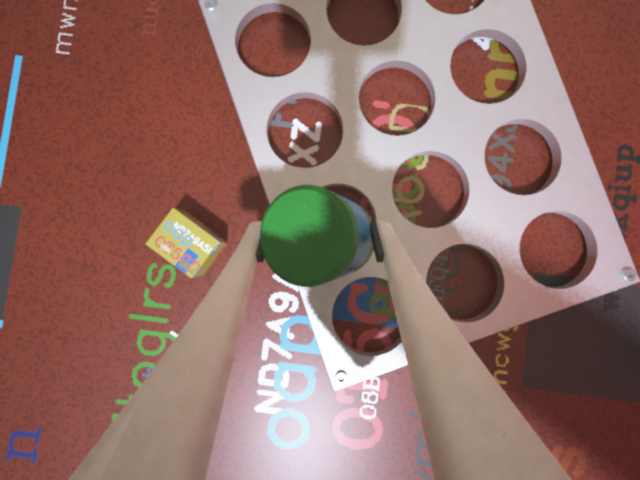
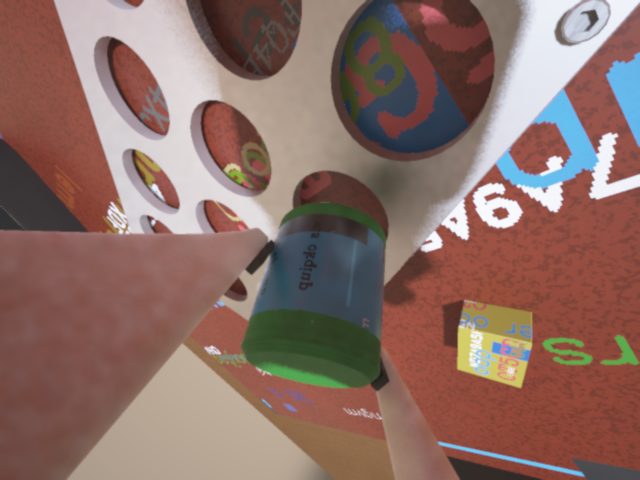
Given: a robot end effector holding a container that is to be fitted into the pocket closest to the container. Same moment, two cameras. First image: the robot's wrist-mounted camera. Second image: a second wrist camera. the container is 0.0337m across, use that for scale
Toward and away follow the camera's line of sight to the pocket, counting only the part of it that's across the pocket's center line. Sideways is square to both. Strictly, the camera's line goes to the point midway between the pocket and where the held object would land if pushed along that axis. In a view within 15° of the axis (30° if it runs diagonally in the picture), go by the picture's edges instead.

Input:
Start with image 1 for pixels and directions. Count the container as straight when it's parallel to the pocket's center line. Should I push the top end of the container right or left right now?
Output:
Right
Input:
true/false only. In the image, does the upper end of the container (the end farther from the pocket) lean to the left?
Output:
true
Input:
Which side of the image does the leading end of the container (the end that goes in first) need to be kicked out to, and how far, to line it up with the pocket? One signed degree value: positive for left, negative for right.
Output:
21°
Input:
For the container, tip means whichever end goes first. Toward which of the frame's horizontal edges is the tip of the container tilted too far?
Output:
Toward the top edge
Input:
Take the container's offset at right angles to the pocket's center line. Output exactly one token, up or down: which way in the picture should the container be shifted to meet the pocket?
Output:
up
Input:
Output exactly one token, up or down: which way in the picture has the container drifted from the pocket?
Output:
down
